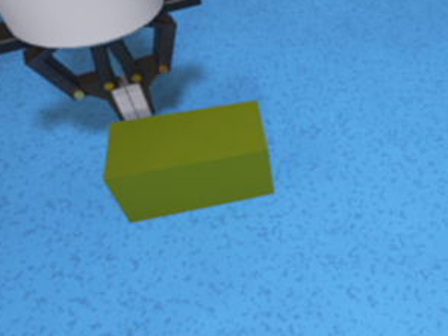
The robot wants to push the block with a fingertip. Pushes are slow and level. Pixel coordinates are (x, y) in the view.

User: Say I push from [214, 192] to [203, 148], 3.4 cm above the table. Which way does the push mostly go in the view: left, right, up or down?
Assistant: up

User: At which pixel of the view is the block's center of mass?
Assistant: [195, 159]

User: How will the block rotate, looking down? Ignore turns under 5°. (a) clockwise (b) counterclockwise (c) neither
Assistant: b
